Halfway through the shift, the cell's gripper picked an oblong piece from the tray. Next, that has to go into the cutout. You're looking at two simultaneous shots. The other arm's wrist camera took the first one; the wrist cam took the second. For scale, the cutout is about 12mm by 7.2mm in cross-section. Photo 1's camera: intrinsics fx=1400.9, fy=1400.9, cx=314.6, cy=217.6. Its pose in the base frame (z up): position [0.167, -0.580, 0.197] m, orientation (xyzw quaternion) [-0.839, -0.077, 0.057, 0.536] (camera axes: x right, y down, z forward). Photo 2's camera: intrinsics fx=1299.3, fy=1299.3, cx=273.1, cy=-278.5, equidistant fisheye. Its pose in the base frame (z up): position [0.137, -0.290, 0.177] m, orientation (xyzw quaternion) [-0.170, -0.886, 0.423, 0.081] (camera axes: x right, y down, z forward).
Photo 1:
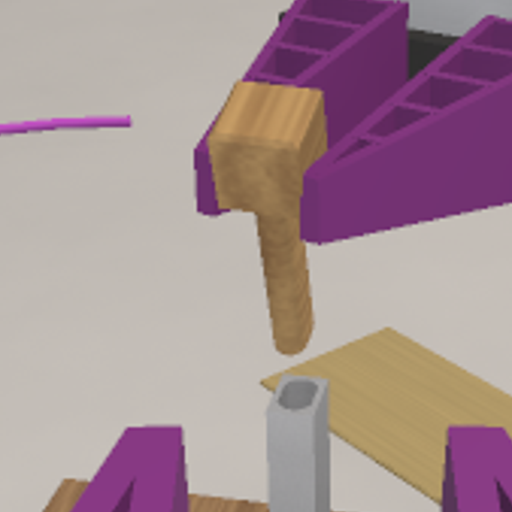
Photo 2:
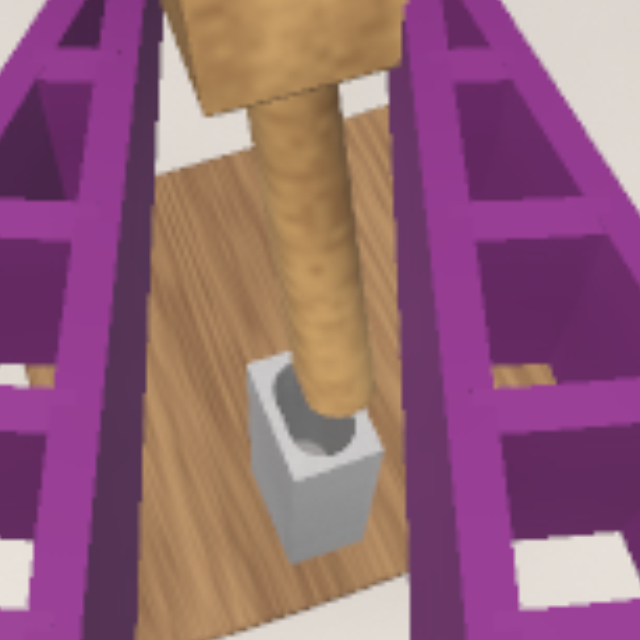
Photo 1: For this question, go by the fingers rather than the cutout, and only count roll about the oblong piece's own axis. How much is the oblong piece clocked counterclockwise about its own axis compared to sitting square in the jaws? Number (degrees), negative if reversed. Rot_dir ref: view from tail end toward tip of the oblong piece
15

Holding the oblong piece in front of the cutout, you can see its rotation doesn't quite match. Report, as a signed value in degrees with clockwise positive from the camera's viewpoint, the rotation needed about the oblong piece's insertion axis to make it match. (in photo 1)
-4 degrees

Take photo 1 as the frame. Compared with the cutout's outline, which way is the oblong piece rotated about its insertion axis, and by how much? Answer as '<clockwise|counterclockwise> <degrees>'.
clockwise 4

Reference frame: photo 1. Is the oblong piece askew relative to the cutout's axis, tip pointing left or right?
right

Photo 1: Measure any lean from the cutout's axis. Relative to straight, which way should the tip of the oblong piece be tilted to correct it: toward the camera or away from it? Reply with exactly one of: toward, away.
toward

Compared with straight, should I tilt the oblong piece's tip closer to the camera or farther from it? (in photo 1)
Closer to the camera.

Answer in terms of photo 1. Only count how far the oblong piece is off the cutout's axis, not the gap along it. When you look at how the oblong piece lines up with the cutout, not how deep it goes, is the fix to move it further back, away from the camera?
No

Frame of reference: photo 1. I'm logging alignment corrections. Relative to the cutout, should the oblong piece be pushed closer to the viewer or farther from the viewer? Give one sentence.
It should be pushed closer to the viewer.
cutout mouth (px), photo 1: (297, 394)
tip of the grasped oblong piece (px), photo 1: (294, 333)
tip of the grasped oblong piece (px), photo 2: (333, 373)
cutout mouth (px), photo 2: (314, 407)
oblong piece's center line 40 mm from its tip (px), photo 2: (284, 52)
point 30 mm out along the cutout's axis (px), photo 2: (322, 289)
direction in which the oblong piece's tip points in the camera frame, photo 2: [0.12, 0.93, 0.35]
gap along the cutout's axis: 13.3 mm
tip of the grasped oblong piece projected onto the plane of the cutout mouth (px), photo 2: (328, 418)
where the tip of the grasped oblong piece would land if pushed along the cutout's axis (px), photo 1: (295, 389)

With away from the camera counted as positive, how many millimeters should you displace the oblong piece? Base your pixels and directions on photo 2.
1.2 mm

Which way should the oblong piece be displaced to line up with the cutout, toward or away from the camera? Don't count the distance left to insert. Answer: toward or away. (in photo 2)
away
